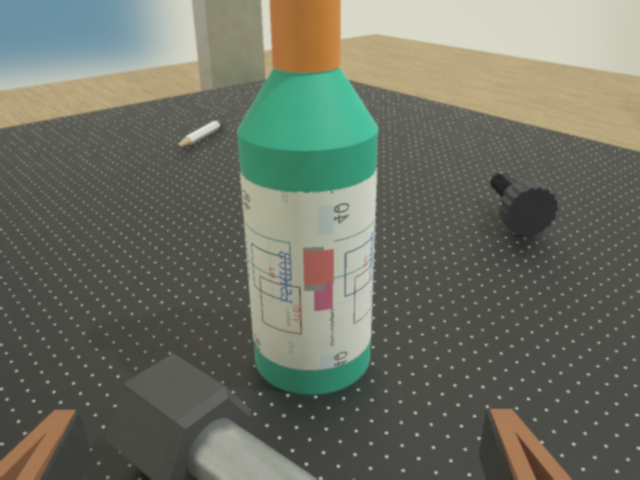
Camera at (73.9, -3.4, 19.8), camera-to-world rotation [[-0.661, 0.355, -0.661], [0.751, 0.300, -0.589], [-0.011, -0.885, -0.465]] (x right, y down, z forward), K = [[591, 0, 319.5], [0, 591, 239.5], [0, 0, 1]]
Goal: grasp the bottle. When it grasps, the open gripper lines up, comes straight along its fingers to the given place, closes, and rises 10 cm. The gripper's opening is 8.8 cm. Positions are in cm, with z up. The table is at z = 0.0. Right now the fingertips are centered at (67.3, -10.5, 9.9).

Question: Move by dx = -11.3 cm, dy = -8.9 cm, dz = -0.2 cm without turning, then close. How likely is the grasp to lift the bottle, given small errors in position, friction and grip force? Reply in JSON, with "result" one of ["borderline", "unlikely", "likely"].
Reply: {"result": "likely"}

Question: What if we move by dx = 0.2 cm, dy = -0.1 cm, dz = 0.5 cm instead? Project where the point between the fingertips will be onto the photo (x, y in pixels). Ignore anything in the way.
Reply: (272, 416)
